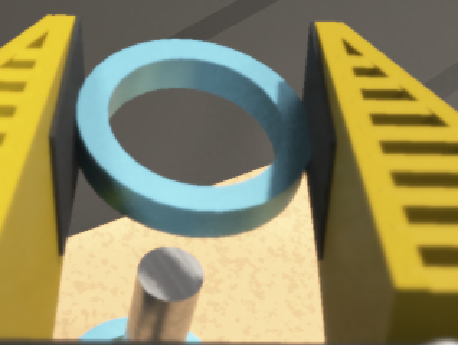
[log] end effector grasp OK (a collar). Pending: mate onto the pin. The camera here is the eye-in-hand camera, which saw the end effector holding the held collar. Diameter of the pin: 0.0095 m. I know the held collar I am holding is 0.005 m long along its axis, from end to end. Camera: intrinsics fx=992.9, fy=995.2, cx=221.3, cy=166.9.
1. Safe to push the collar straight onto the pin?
Yes. It's lined up and straight, so slide it straight on.
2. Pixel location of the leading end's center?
[190, 148]
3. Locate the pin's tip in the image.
[170, 273]
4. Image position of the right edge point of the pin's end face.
[203, 281]
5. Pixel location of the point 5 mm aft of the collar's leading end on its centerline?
[196, 119]
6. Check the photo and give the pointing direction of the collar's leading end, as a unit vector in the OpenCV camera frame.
[-0.18, 0.67, 0.72]
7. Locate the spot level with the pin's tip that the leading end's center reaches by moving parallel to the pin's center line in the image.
[160, 274]
